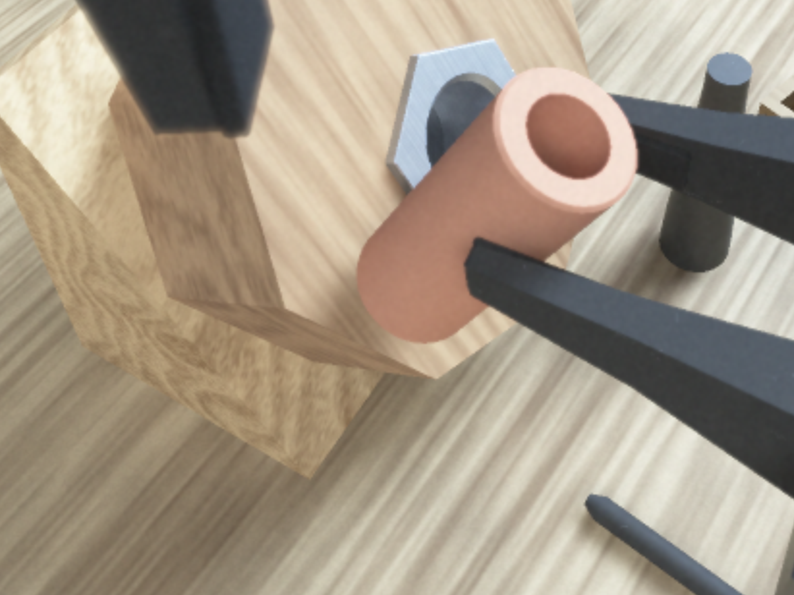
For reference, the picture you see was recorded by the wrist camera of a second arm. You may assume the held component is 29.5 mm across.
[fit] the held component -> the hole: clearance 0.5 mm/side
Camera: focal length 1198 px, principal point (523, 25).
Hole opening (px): (474, 139)
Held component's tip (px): (418, 279)
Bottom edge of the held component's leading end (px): (427, 343)
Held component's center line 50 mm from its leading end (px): (510, 191)
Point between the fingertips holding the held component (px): (509, 185)
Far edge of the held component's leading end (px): (474, 269)
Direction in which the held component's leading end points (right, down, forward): [-0.43, 0.51, 0.74]
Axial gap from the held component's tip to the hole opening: 12 mm
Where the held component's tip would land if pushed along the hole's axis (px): (384, 277)
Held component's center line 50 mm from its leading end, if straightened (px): (587, 290)
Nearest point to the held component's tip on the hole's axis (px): (507, 137)
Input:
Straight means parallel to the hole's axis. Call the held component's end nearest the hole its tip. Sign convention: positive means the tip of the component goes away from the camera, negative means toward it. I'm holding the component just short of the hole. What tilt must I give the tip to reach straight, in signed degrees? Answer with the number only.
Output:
-20
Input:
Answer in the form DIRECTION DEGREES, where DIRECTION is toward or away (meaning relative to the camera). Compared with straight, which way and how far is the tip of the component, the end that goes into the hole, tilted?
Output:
away 20
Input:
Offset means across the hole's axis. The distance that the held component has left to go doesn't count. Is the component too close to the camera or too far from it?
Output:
Too close
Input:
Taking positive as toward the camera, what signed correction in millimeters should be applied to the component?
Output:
-30 mm
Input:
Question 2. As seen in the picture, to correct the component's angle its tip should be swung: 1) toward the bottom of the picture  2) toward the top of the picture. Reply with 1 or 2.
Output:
2
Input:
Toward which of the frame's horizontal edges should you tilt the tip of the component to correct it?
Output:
Toward the top edge
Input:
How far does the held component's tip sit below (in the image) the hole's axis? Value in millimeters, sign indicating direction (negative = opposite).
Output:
34
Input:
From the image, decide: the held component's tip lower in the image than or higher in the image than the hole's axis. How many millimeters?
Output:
Lower, 34 mm
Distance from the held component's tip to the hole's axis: 45 mm
